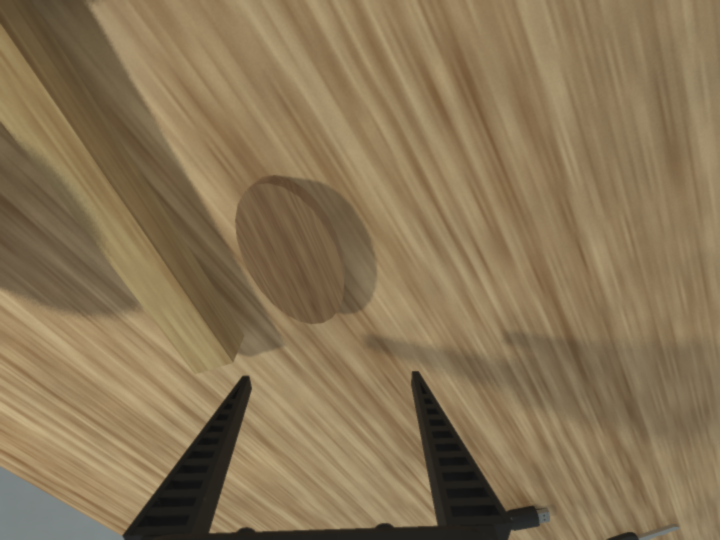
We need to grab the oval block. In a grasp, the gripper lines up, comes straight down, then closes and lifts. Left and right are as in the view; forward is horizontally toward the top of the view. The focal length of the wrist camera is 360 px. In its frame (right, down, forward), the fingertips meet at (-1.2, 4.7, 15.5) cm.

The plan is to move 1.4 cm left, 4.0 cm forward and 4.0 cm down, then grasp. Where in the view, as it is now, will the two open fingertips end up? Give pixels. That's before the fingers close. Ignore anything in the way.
(229, 257) and (375, 254)

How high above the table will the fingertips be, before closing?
0.8 cm

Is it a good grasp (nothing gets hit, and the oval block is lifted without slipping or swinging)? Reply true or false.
true

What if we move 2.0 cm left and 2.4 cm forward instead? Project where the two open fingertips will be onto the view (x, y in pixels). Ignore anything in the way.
(191, 337) and (365, 333)

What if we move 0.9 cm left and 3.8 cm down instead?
(250, 328) and (382, 325)
